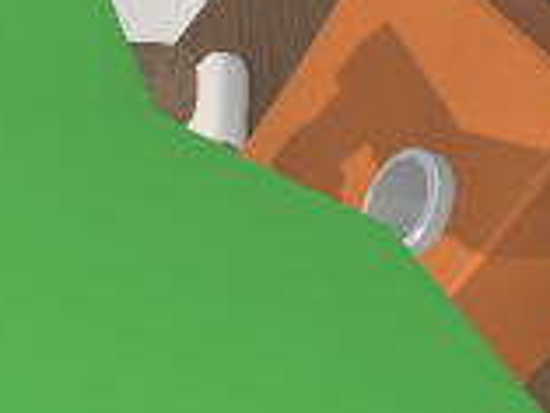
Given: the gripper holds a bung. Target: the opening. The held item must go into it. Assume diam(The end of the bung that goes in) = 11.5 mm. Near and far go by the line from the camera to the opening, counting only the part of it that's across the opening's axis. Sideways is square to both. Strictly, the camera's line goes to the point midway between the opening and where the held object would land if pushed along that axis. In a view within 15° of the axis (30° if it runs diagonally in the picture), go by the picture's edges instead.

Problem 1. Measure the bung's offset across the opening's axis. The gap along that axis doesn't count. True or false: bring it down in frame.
True

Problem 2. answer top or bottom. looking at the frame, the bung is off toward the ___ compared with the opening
top

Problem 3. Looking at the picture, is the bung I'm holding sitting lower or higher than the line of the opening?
higher

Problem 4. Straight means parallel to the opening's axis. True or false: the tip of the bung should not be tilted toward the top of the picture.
True

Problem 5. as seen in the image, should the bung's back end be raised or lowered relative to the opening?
it should be raised.

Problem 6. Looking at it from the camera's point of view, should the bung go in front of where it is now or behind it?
front

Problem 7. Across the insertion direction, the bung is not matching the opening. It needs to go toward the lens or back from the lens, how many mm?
Toward the lens, 5.3 mm.

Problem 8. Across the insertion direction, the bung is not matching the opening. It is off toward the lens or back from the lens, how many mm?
Back from the lens, 5.3 mm.
